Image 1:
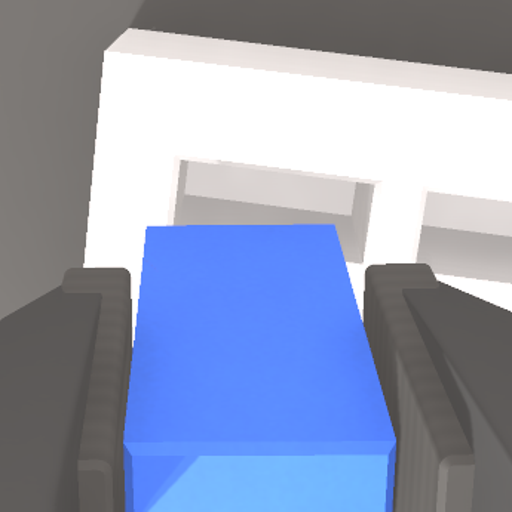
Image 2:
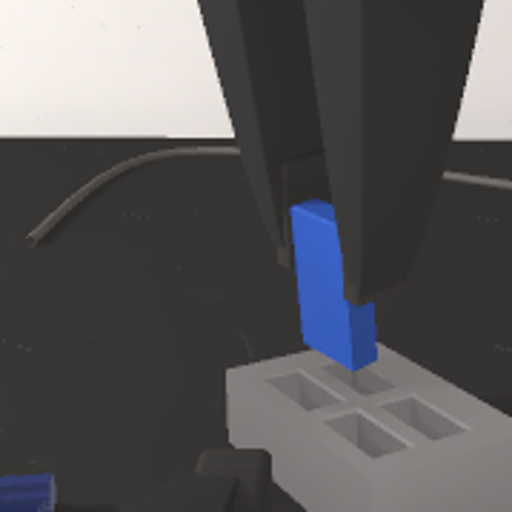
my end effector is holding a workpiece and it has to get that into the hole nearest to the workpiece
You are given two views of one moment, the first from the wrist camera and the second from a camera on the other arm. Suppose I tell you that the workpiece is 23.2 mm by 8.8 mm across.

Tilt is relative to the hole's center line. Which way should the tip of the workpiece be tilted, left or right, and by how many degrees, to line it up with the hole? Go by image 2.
Left, 4 degrees
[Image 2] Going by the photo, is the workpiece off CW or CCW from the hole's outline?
It's off 7° CCW.
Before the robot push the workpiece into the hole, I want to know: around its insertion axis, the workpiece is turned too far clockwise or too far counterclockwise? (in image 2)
Too far counterclockwise
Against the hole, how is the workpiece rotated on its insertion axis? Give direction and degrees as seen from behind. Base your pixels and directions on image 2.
Anticlockwise 7°
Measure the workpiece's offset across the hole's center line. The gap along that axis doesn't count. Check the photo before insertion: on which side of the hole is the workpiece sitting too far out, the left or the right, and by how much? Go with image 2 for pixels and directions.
The left, 5 mm
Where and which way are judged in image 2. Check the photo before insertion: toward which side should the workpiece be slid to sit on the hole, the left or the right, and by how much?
The right, 5 mm
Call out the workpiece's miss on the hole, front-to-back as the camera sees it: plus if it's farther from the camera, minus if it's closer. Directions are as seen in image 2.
+1 mm
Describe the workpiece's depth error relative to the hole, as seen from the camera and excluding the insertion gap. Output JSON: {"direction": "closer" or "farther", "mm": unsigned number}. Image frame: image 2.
{"direction": "farther", "mm": 1}
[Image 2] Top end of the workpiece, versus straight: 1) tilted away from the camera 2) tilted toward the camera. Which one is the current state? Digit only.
2
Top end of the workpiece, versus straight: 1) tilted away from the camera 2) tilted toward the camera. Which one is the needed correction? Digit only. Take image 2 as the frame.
1
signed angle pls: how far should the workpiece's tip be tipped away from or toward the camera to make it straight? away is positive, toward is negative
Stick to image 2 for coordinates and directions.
-8°
